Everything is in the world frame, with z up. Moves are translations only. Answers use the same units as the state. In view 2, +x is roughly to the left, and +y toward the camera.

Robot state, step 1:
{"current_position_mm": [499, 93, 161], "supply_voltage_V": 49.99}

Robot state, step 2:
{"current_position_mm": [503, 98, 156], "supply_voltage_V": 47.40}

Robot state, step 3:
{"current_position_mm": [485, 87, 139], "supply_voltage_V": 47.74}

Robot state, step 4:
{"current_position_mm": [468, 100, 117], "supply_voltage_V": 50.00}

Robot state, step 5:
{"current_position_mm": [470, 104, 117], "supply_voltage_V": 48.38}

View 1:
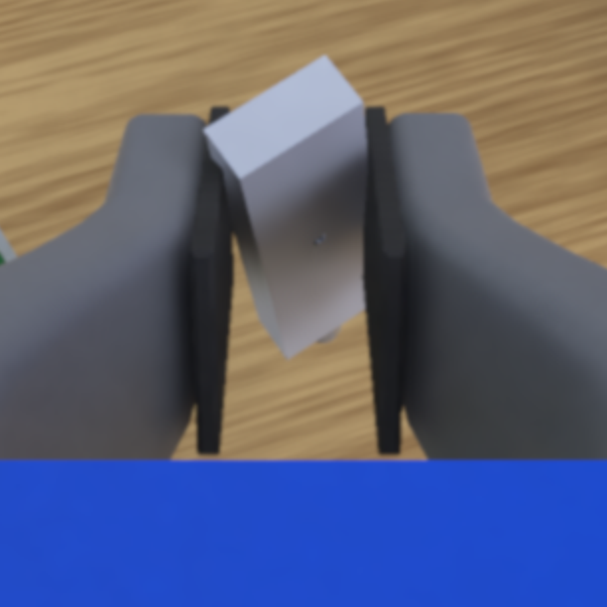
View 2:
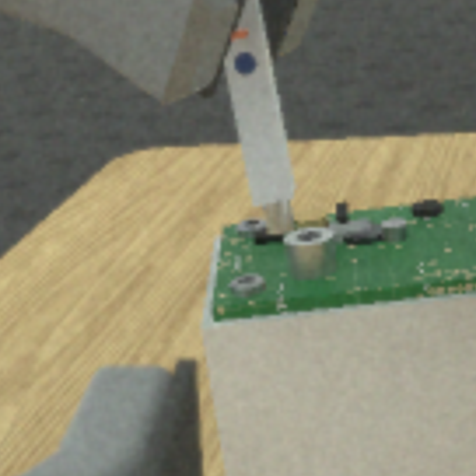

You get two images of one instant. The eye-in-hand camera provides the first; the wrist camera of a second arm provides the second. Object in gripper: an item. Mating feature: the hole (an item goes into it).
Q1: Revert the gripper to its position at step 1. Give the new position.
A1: [499, 93, 161]

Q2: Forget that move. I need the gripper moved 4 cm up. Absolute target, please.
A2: [470, 104, 157]
